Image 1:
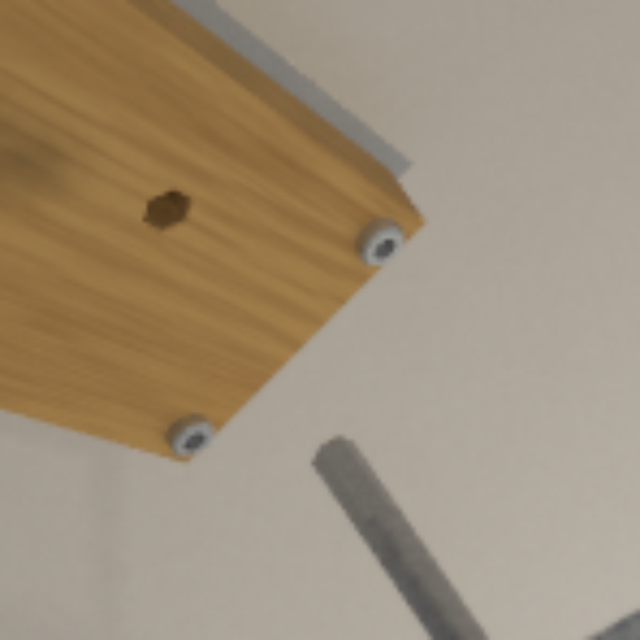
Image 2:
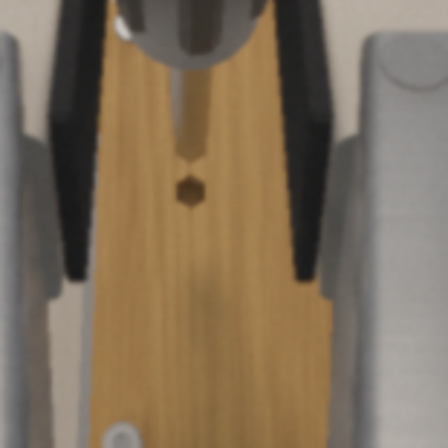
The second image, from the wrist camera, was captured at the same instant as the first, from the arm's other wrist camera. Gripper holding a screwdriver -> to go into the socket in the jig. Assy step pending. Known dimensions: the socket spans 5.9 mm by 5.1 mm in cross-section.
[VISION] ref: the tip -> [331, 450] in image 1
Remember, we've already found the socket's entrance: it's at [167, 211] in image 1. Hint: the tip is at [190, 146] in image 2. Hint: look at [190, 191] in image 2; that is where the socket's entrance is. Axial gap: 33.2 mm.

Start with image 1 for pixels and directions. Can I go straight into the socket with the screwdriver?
Yes. It's lined up and straight, so slide it straight in.

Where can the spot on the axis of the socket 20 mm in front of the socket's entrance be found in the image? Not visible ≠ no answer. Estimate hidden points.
[266, 355]

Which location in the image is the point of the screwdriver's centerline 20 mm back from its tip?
[431, 596]

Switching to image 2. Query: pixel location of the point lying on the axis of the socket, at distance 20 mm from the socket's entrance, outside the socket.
[190, 165]

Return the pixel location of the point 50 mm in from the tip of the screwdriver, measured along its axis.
[190, 39]

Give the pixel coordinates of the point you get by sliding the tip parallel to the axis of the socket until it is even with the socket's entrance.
[190, 192]

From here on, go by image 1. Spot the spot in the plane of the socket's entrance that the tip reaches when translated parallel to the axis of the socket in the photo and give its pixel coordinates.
[166, 211]

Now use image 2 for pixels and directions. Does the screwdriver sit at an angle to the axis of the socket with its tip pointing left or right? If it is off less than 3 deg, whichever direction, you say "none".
none
